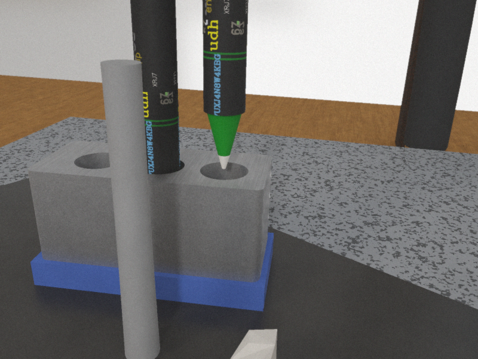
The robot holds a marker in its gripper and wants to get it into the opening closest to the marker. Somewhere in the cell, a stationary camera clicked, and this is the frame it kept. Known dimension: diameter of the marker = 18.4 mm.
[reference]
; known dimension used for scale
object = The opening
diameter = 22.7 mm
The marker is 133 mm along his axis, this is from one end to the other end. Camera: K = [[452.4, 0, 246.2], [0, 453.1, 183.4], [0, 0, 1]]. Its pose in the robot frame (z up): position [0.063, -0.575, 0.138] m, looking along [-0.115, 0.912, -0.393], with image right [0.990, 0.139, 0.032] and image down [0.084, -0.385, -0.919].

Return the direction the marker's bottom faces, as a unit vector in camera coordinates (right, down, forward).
[-0.03, 0.92, 0.39]
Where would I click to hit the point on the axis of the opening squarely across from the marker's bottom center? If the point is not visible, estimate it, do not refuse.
[224, 166]
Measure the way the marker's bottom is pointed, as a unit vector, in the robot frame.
[0.00, 0.00, -1.00]
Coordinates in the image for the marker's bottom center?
[223, 168]
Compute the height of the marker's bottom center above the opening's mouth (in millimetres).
2
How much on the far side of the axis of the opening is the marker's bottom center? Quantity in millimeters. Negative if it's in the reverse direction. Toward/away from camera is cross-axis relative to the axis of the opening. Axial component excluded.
-2
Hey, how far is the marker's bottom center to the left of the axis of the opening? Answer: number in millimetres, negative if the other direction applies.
0
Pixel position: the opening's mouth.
[224, 170]
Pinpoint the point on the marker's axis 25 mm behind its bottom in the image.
[224, 115]
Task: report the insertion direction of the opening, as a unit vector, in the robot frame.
[0.00, 0.00, -1.00]
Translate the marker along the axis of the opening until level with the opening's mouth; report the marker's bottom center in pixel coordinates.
[223, 172]
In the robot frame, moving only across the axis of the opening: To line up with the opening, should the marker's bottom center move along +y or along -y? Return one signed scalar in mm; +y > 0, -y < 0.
2
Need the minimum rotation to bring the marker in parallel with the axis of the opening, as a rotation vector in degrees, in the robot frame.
[0, 0, 0]
